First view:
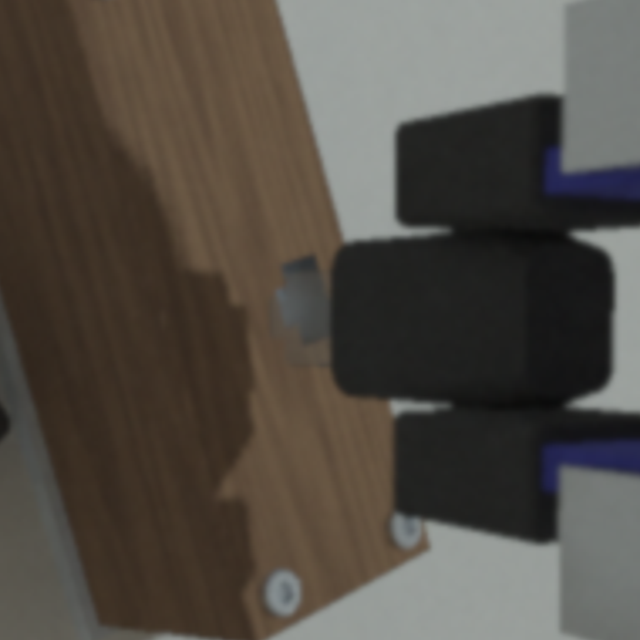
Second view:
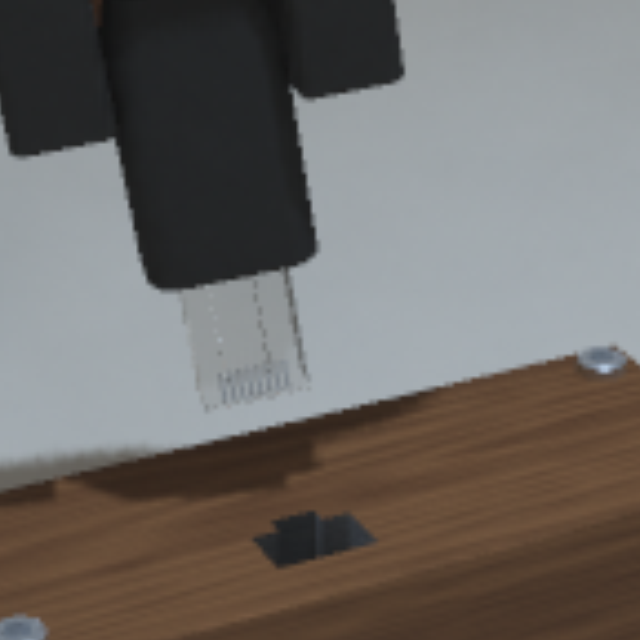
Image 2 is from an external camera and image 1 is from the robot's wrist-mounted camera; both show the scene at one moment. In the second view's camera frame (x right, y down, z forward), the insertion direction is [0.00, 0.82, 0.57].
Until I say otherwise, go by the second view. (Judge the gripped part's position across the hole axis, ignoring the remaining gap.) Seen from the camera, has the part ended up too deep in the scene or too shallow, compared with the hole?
Too deep

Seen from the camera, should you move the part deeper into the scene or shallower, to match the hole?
Shallower
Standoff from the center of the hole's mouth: 12.3 mm
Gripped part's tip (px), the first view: (305,318)
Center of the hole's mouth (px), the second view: (314,540)
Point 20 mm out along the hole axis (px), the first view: (415,278)
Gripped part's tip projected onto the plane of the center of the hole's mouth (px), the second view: (257,487)
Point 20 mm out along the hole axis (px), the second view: (312,375)
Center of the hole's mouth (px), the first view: (309,299)

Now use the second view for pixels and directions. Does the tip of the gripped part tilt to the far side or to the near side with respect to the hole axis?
Near side

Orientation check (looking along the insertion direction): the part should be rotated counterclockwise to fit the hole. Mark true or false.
True

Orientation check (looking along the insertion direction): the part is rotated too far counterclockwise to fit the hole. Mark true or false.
False

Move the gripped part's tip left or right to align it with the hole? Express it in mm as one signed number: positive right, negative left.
6.3

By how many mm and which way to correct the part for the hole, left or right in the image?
6.3 mm right
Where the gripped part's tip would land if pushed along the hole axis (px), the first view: (243,329)
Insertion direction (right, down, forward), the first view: [-0.55, 0.11, 0.83]
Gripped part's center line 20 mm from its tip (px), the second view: (220,215)
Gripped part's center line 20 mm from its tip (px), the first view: (406,319)
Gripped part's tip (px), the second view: (253,390)

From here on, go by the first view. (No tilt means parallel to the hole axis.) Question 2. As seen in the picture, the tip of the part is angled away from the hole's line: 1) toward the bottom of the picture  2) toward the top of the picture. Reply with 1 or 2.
2
